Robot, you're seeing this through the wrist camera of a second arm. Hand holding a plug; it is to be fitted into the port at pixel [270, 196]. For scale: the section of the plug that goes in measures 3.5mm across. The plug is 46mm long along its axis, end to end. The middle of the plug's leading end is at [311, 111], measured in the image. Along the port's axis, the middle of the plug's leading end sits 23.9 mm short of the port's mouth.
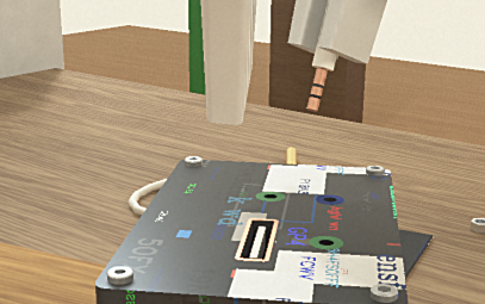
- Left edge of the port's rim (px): [263, 196]
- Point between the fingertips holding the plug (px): [328, 53]
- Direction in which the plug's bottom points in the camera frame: [-0.24, 0.97, 0.07]
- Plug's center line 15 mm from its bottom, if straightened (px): [313, 64]
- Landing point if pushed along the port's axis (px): [309, 181]
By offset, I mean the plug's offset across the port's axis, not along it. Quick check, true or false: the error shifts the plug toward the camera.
False
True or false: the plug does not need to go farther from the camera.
True
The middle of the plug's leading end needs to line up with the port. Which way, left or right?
Left
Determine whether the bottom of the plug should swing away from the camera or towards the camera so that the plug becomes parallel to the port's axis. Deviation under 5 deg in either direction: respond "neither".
Away
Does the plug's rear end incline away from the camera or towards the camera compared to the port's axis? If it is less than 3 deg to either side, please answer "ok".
Away
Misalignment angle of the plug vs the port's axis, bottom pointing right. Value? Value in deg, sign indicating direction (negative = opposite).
-12
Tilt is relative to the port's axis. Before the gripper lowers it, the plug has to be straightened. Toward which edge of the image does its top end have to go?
Left
